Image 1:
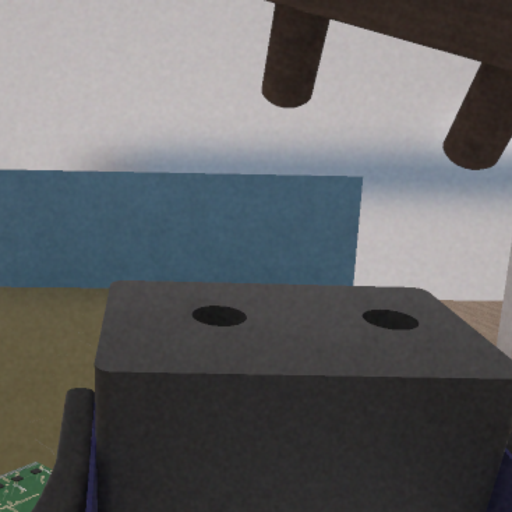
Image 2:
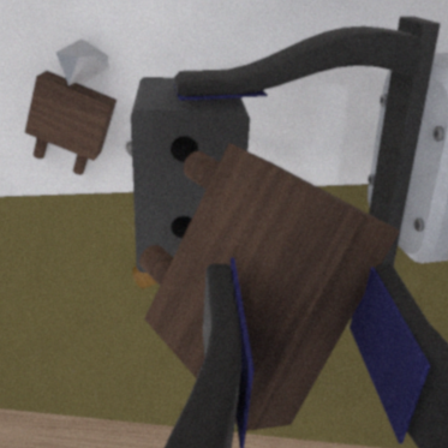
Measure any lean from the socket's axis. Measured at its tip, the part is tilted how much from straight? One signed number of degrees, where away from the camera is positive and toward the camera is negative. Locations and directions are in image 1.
+31°

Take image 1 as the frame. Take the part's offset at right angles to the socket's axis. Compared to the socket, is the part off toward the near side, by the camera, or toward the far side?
Toward the far side, 5 mm.

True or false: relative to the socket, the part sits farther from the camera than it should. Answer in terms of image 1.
True

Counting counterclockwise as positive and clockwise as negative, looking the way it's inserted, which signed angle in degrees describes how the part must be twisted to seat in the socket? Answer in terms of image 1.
29°

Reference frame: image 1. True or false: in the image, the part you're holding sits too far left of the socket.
False

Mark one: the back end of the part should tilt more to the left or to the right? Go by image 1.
left

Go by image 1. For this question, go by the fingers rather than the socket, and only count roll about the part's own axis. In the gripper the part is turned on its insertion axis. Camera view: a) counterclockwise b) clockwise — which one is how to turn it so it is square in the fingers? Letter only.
a

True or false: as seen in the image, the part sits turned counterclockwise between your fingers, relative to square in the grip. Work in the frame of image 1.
False

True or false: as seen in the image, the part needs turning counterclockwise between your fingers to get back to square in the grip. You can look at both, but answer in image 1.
True
